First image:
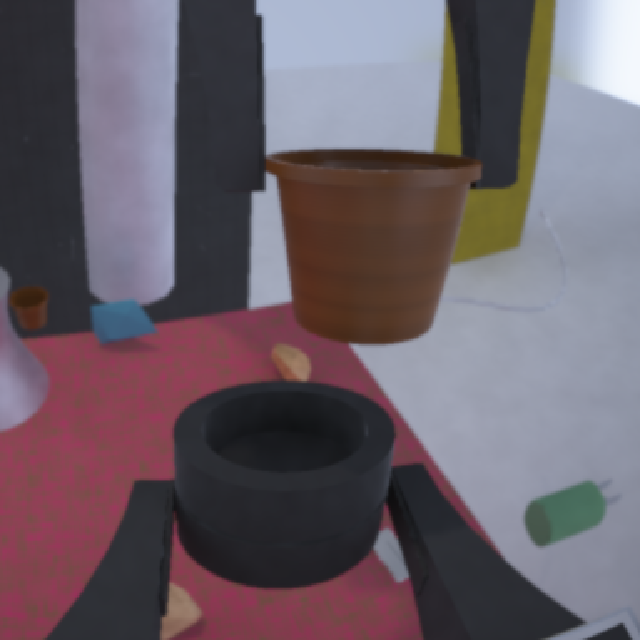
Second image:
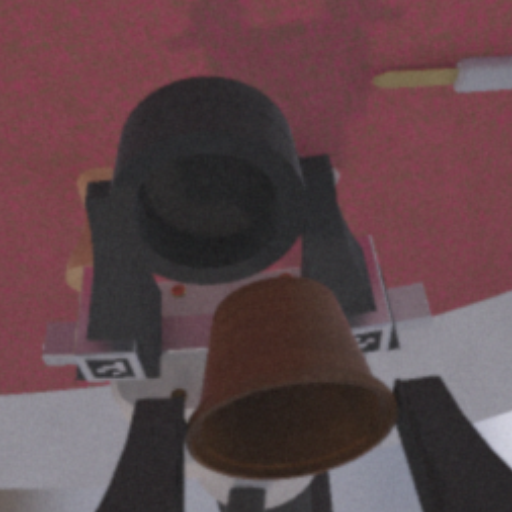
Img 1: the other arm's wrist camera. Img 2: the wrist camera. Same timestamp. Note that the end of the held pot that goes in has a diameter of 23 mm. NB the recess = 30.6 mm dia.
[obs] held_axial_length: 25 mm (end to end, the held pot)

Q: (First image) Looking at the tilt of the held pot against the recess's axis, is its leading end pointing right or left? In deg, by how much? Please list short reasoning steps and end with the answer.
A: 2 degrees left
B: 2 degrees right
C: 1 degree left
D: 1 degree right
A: Leading end at x=363, y=315
20 mm back along its center line: x=372, y=193
If it were straight, that would be at x=367, y=192
The difference has a component of 4.8 px right
At about 6.35 px/mm, that's 4.8 / 6.35 = 0.8 mm
Its back end leans asin(0.8 / 20) = 2° that way, so its leading end points left
Answer: A
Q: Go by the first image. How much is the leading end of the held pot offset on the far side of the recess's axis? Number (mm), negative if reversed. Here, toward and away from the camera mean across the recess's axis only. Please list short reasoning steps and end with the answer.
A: The first image: leading end at x=363, y=315, recess at x=284, y=426
The second image: leading end at x=275, y=318, recess at x=207, y=214
Let g be the gap along the axis, d the offset away from the first image's camera, and s the offset to the right in the first image
s ≈ 12.5 mm
In the first image it looks 17.8 mm out along the axis: 0.86 g + 0.5 d - 0.03 s = 17.8
In the second image it looks 19.7 mm out along the axis: 0.63 g - 0.78 d + 0.09 s = 19.7
Solving: g = 23.8 mm, d = -4.6 mm
Answer: -4.6
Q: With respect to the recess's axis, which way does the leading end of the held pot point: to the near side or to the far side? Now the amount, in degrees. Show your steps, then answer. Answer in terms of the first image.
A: Leading end at x=363, y=315
20 mm back along its center line: x=372, y=193
If it were straight, that would be at x=367, y=192
The difference has a component of 0.9 px to the near side
At about 0.87 px/mm, that's 0.9 / 0.87 = 1.0 mm
Its back end leans asin(1.0 / 20) = 3° that way, so its leading end points to the far side
Answer: 3 degrees to the far side
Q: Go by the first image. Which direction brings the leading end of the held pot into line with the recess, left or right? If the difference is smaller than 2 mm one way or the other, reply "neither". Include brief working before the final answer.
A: Leading end at x=363, y=315, recess at x=284, y=426
Gap along the axis ≈ 23.9 mm
Pushed straight in, it lands at x=353, y=441
Its miss has a component of 69.7 px right
Scale that way ≈ 5.56 px/mm
Offset = 69.7 / 5.56 = 12.5 mm
Answer: Left
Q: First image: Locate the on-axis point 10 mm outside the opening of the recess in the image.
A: x=286, y=378
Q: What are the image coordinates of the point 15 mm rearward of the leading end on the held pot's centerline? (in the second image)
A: x=285, y=384
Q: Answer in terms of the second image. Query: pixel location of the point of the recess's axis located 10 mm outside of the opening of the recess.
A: x=208, y=246
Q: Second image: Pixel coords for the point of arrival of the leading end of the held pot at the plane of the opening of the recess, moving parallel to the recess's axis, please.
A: x=265, y=235
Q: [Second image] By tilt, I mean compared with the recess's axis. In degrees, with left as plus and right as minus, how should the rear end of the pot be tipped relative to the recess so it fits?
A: +2°
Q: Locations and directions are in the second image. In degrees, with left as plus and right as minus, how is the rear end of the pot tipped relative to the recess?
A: -2°
